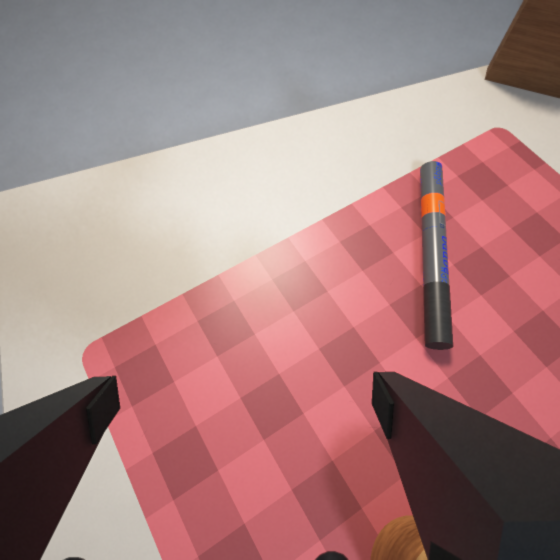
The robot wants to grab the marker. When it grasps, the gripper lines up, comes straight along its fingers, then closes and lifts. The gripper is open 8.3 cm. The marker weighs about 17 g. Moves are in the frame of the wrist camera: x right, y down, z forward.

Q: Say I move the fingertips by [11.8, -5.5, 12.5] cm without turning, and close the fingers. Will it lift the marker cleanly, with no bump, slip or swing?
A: No.

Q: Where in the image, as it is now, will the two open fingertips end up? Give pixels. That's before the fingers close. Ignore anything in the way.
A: [380, 251] and [506, 250]

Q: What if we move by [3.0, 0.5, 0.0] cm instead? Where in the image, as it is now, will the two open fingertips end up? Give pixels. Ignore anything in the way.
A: [210, 406] and [463, 401]

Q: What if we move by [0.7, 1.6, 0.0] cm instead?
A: [139, 440] and [392, 435]

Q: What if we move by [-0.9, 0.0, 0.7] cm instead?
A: [100, 386] and [341, 382]

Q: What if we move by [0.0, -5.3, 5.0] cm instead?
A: [164, 244] and [346, 242]

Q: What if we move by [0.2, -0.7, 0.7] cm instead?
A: [134, 366] and [374, 362]

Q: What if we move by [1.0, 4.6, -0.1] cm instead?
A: [149, 535] and [404, 530]
